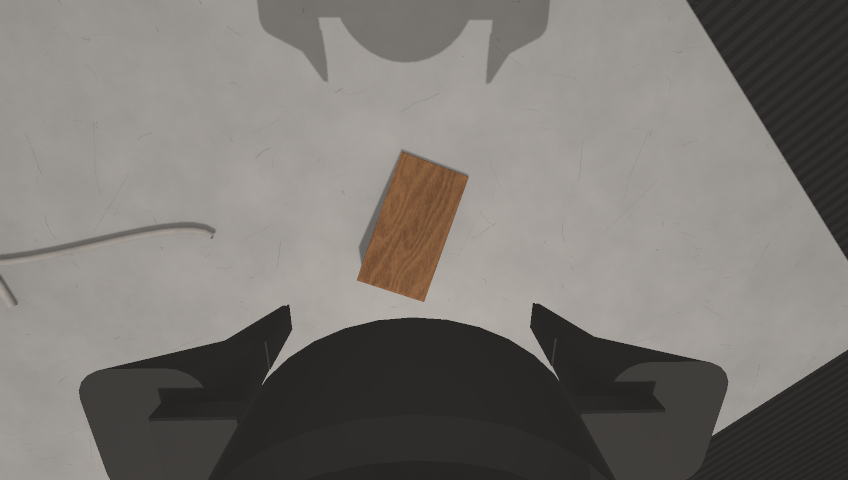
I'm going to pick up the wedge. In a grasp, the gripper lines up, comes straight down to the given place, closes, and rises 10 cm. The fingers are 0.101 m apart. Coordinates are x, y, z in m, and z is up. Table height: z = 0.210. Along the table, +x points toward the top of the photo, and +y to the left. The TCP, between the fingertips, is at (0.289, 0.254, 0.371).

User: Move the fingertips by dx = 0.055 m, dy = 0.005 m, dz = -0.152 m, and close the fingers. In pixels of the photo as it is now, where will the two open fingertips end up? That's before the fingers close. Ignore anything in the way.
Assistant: (337, 147) and (470, 148)

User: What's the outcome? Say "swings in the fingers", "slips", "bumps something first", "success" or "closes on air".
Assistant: closes on air

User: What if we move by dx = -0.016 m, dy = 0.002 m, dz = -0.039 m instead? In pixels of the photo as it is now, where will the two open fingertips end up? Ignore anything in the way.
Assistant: (313, 305) and (502, 303)

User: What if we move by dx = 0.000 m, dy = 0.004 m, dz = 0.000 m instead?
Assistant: (281, 317) and (522, 315)

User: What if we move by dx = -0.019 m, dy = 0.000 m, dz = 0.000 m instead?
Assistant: (295, 354) and (527, 352)

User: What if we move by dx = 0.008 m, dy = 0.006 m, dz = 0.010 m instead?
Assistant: (264, 312) and (524, 310)
